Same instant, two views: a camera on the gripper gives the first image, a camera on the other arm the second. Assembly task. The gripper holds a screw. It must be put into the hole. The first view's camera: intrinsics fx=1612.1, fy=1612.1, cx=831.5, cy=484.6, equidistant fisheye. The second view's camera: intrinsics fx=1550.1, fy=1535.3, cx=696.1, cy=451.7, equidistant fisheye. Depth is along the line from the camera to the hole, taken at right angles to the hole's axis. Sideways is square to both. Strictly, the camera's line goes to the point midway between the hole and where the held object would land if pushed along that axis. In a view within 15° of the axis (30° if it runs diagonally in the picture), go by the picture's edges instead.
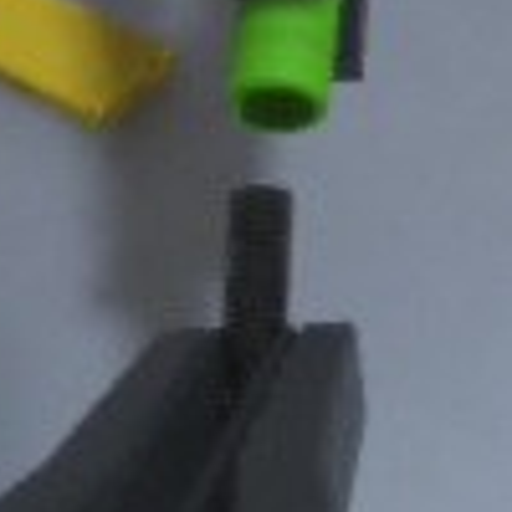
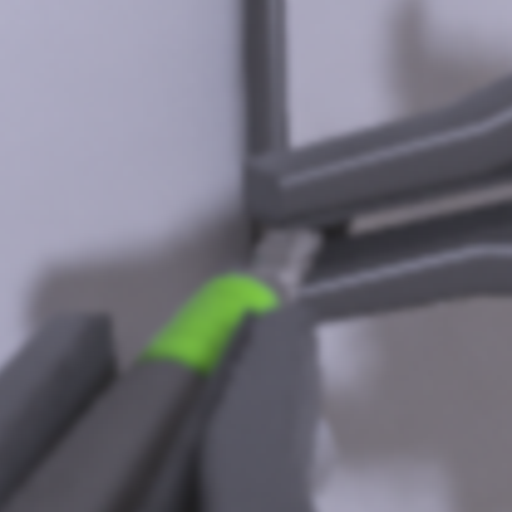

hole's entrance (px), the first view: (275, 109)
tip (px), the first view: (262, 193)
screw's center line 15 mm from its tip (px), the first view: (254, 360)
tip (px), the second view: (263, 295)
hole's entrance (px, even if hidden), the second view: (237, 322)
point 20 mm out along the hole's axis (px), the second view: (291, 256)
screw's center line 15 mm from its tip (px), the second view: (287, 247)
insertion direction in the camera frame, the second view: [-0.02, 0.43, -0.90]
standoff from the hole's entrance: 8.5 mm
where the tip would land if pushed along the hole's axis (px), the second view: (239, 325)
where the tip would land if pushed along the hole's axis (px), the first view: (271, 108)
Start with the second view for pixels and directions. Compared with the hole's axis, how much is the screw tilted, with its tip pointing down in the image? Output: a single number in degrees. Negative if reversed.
1
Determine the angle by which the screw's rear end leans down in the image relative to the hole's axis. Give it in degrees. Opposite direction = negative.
-1
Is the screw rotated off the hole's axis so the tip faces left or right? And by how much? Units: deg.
right, 6°
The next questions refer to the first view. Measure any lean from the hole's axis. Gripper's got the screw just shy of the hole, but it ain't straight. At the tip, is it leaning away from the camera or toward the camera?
Toward
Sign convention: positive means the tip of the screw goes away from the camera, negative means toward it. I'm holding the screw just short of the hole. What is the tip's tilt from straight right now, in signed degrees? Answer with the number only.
-6
